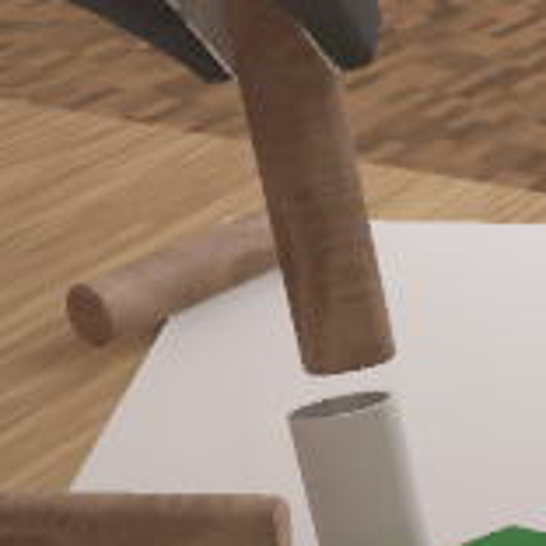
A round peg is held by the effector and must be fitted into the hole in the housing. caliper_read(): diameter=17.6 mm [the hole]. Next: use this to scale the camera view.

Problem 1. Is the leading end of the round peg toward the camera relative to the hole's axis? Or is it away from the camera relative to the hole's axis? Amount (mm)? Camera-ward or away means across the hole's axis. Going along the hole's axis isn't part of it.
Hard to tell from this view: probably between 3 mm away and 17 mm away. A closer look or another angle would help.
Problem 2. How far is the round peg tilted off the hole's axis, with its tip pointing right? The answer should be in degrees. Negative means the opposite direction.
-1
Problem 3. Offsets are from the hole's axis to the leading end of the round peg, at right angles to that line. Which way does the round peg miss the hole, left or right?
right
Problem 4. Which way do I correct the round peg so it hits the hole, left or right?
left
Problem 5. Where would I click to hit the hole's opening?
[342, 405]
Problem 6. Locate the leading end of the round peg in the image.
[351, 366]
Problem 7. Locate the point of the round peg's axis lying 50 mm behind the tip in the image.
[289, 81]
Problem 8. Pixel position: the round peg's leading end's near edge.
[352, 371]
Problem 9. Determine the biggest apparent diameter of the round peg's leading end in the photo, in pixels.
82 px
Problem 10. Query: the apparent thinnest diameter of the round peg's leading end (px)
10 px
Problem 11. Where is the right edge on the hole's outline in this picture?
[389, 394]
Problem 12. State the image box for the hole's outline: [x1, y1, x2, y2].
[294, 391, 389, 418]
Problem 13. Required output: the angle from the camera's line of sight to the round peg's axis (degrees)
83°
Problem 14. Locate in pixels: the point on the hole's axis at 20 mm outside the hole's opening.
[316, 294]
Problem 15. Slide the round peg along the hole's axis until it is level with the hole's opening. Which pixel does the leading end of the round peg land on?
[357, 395]
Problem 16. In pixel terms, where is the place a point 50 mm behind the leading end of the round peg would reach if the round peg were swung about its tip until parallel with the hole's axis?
[285, 81]
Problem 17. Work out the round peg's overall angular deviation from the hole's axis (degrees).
3°
